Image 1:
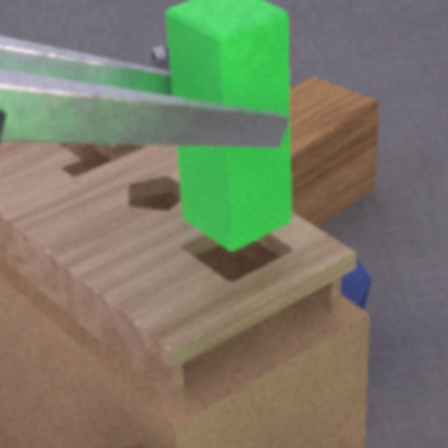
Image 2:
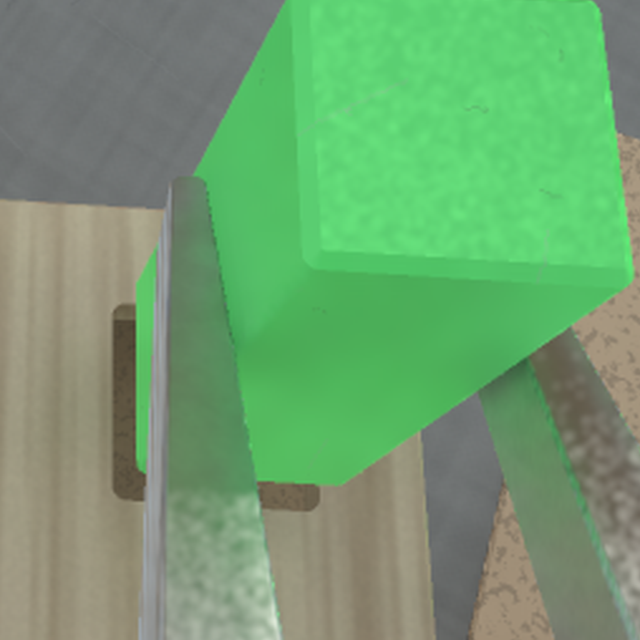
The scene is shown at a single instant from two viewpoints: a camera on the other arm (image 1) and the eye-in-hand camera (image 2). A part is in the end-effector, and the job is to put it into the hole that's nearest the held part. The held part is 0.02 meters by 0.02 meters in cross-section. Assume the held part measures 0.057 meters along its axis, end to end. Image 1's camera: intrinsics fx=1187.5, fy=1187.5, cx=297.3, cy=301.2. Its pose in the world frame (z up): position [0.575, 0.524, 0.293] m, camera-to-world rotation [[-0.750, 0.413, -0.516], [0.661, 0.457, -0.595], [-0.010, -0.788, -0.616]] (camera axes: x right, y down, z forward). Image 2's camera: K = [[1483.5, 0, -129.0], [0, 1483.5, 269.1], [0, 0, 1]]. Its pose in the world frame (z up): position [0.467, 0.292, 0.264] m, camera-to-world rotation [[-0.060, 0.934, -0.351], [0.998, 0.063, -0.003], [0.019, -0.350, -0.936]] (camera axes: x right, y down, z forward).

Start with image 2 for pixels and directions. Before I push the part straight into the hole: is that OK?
Yes. It's lined up and straight, so slide it straight in.
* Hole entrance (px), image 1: (237,248)
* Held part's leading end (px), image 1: (237,222)
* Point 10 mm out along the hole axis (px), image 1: (235,215)
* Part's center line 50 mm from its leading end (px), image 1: (227,37)
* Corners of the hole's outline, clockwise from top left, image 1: (179,246), (242,215), (295,249), (230,283)
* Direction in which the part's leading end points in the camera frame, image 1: [0.01, 0.79, 0.61]
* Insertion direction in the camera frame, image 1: [0.01, 0.79, 0.62]
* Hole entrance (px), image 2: (213,405)
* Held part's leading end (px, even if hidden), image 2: (237,381)
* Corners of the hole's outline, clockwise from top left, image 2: (112,302), (311,314), (320,512), (111,499)
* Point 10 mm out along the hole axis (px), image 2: (238,377)
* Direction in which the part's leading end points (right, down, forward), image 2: [-0.01, 0.35, 0.94]
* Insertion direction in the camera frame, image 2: [-0.02, 0.35, 0.94]
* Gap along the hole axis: 8.1 mm
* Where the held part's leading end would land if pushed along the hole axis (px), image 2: (217,403)
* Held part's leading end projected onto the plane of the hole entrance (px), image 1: (238,248)
